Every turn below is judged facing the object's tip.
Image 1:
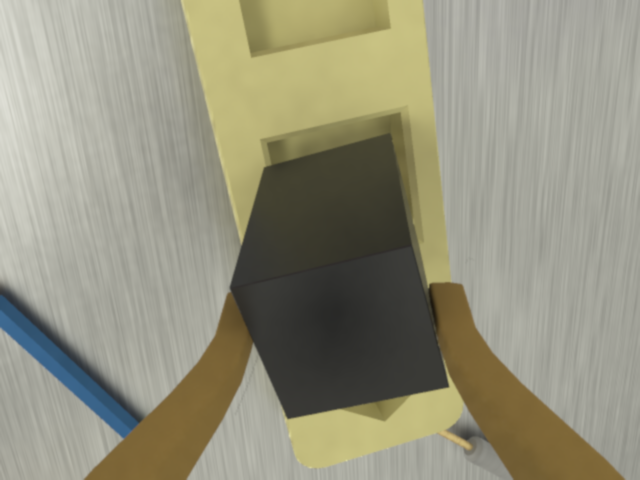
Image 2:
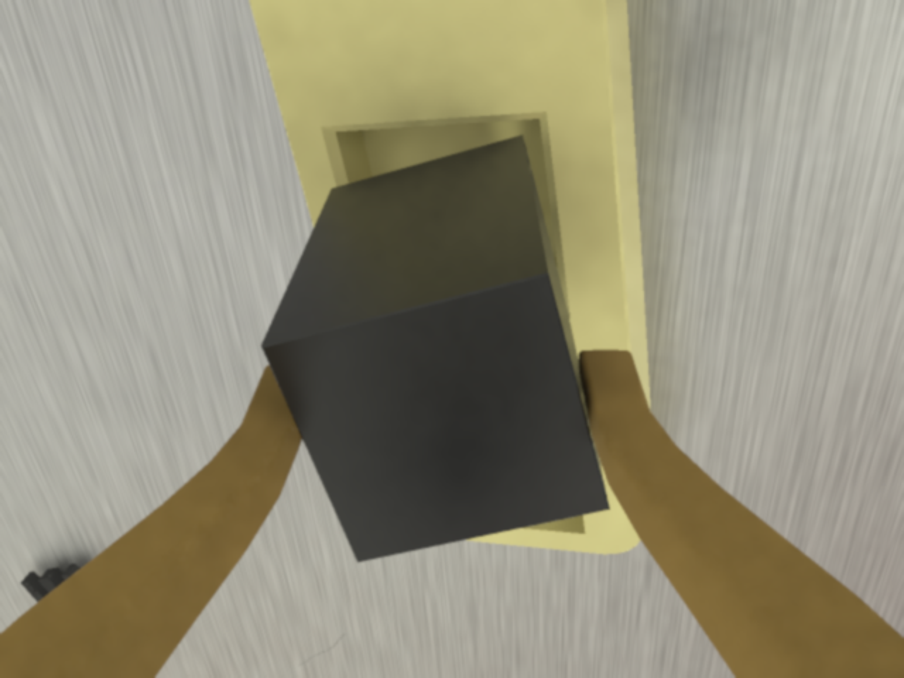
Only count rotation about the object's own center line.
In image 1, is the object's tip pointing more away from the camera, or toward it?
away
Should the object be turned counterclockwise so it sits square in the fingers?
yes
